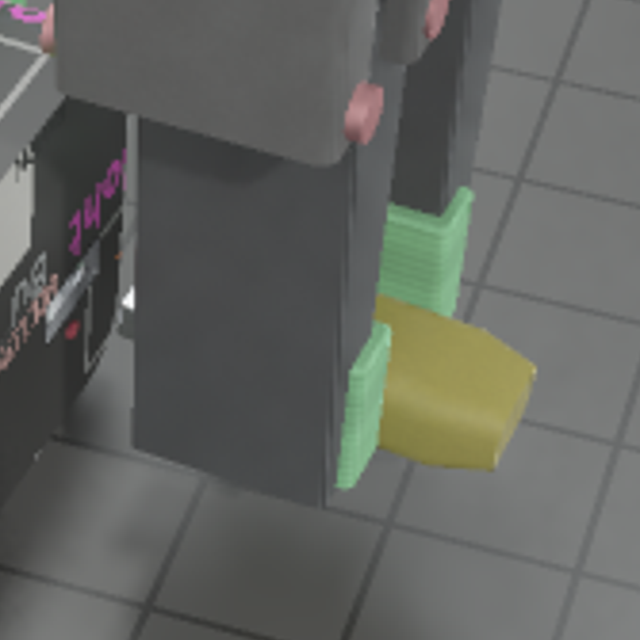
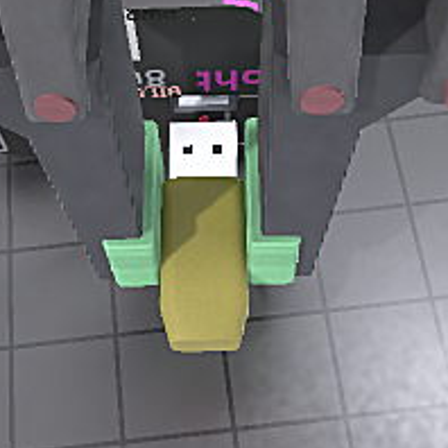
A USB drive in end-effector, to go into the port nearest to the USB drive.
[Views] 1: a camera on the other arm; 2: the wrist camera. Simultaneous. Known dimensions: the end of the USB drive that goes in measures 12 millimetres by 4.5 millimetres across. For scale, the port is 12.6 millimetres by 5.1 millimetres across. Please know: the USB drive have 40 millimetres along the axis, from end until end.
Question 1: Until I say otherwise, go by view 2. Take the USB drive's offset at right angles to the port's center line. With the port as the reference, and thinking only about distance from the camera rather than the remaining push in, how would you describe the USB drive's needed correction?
Further from the camera
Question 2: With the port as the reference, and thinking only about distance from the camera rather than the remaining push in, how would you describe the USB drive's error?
Closer to the camera than the target
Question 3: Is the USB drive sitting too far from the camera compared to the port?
No
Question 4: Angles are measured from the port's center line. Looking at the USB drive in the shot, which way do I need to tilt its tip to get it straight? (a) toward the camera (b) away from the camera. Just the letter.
b
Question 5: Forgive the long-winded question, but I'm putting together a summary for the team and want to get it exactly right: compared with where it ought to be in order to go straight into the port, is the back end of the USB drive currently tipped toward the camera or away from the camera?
Away
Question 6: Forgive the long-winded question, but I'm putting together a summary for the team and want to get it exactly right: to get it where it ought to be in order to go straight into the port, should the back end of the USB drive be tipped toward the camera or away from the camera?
Toward
